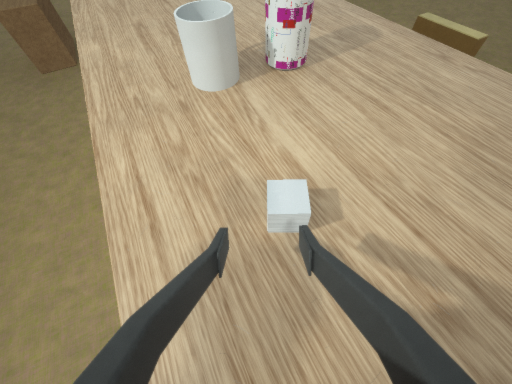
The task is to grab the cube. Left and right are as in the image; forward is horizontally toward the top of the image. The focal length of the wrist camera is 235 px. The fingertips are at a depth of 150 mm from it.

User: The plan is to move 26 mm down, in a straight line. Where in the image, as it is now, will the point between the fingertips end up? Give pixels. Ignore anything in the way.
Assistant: (264, 251)

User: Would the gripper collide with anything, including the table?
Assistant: No.

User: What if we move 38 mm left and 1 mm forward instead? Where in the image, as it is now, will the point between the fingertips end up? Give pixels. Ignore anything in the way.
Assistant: (204, 236)

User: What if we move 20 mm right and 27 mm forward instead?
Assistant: (291, 201)
